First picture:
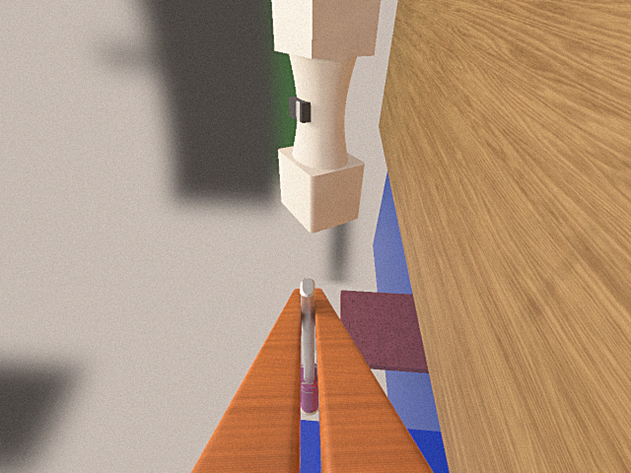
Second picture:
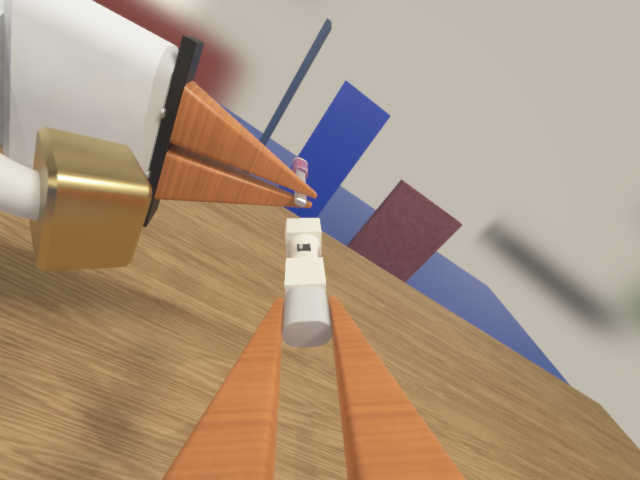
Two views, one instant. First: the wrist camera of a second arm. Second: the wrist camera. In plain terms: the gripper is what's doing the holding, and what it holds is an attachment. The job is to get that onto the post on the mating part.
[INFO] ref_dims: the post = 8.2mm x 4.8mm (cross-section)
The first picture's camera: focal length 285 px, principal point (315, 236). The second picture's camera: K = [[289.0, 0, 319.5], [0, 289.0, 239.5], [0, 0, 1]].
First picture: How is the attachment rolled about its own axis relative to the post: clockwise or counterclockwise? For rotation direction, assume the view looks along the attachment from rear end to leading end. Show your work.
Across its leading end, its midline runs from (294, 216) to (340, 203)
Matched to the post, that would run from (291, 210) to (344, 209)
So it's rolled about 28° counterclockwise
Final answer: counterclockwise

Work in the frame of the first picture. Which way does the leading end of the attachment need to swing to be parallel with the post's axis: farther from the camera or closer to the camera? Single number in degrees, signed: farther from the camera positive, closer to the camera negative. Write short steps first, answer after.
Leading end at (318, 209)
30 mm back along its center line: (321, 88)
If it were straight, that would be at (320, 89)
The difference has a component of 0.4 px farther from the camera
At about 1.01 px/mm, that's 0.4 / 1.01 = 0.4 mm
Its rear end leans asin(0.4 / 30) = 1° that way, so its leading end points closer to the camera
Final answer: 1

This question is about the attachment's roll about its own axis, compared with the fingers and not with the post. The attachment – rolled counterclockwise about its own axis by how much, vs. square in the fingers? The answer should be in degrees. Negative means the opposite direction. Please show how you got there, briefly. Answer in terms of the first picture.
Across its leading end, its midline runs from (294, 216) to (340, 203)
Square in the fingers, that would run from (294, 216) to (340, 203)
So it's rolled about 0°
Final answer: 0

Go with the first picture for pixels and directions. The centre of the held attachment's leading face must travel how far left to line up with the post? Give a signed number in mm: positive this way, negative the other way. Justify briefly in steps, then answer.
Leading end at (318, 209), post at (307, 285)
Gap along the axis ≈ 27.1 mm
Pushed straight on, it lands at (317, 278)
Its miss has a component of 9.7 px right
Scale that way ≈ 3.04 px/mm
Offset = 9.7 / 3.04 = 3.2 mm
Final answer: 3.2

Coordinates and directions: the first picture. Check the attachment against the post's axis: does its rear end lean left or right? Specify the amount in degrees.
right, 1 degree

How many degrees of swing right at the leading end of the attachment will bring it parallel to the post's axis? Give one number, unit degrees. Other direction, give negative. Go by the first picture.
1
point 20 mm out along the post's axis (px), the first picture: (306, 237)
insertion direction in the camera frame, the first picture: [-0.01, 0.79, 0.62]
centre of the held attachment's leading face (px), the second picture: (303, 229)
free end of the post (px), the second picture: (300, 203)
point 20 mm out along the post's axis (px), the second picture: (300, 217)
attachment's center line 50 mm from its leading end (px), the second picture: (305, 290)
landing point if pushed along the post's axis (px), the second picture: (302, 209)
